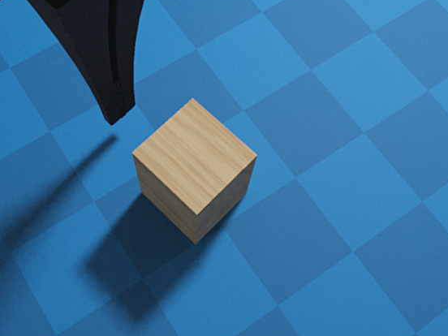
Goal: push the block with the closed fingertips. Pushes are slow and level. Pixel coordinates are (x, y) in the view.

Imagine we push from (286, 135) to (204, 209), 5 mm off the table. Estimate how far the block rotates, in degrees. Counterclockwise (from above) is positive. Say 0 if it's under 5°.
-48
